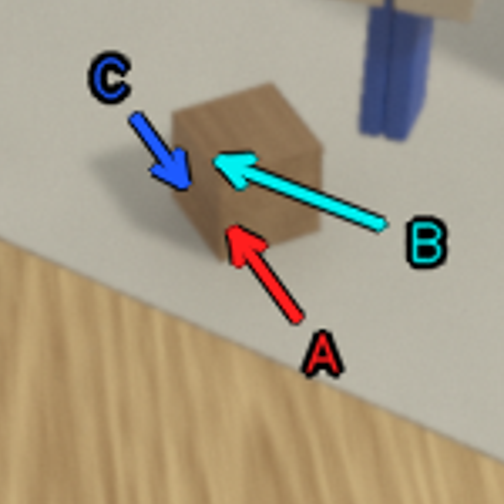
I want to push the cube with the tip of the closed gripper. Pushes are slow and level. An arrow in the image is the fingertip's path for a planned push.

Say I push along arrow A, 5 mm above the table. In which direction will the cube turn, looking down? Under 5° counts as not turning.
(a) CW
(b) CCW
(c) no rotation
a
